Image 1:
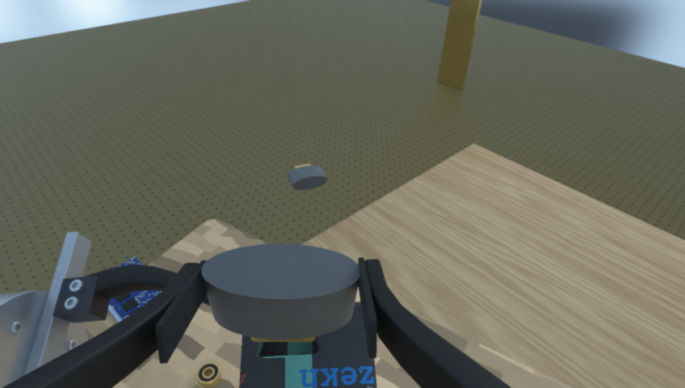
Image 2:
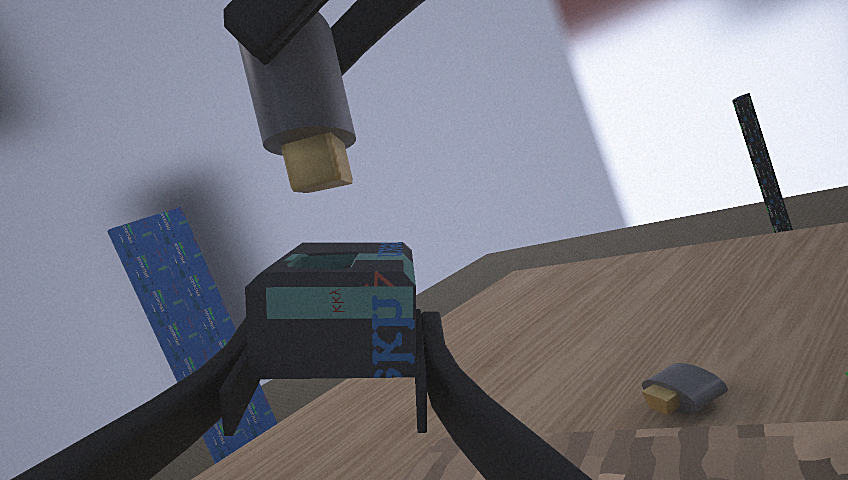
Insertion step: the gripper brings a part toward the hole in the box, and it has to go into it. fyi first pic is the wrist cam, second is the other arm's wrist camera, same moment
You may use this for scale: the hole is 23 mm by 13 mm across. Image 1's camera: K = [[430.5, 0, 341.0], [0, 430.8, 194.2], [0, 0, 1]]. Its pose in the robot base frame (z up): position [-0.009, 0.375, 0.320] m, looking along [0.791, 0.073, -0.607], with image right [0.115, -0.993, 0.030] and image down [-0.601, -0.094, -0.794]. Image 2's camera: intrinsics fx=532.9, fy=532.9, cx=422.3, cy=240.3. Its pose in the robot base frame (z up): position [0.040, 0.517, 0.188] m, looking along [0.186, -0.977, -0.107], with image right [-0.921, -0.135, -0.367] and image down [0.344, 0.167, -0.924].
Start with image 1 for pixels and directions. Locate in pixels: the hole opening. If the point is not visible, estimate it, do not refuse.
(287, 337)

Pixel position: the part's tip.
(284, 326)

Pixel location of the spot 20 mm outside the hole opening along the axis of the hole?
(282, 323)

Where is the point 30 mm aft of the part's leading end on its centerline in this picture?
(282, 278)

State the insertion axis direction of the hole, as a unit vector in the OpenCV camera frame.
[-0.02, 0.51, 0.86]

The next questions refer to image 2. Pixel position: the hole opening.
(324, 259)

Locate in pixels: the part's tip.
(323, 187)

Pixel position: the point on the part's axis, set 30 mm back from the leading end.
(292, 53)

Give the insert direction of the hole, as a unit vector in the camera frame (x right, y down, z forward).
[0.00, 0.99, 0.13]

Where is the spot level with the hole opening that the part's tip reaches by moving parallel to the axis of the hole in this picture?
(325, 259)

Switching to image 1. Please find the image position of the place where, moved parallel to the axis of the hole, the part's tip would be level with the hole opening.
(288, 337)

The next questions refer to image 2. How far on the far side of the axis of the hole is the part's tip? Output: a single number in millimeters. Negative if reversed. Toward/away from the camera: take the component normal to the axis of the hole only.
0

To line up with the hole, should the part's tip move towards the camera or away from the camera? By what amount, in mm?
0 mm

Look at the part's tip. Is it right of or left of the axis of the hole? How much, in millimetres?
0 mm

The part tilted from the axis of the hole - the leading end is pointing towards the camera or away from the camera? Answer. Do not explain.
towards

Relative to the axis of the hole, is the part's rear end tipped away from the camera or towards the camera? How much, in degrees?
away, 6°

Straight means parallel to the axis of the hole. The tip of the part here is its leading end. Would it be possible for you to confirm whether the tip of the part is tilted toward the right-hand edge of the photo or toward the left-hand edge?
It is tilted toward the right-hand edge.
